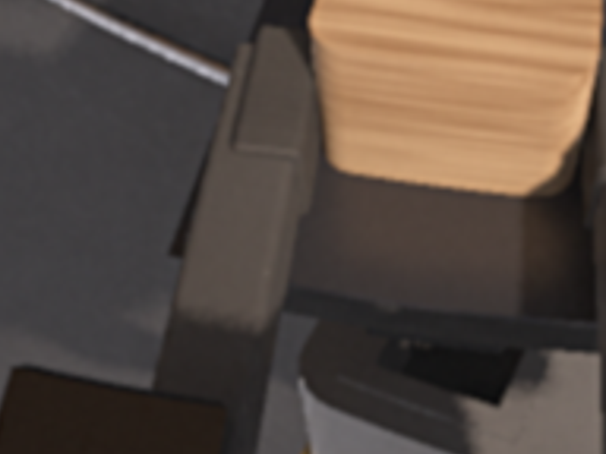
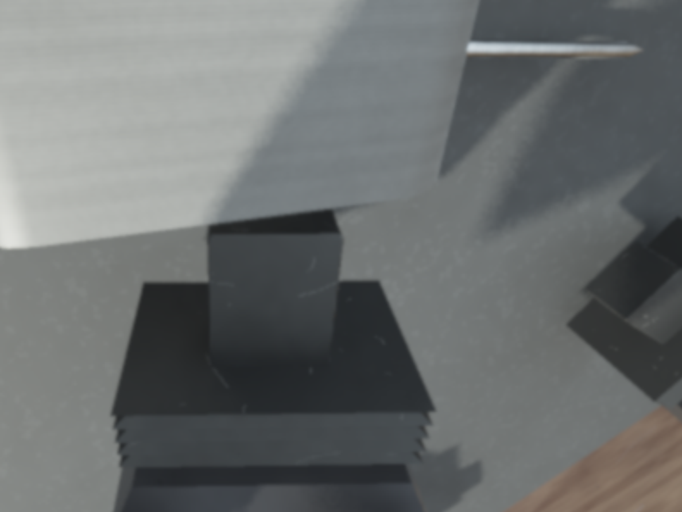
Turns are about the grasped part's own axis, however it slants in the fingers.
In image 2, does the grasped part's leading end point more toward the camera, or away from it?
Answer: toward
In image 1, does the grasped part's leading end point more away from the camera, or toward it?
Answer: away
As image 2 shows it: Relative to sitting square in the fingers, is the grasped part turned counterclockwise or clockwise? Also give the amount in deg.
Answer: counterclockwise, 5.4 degrees
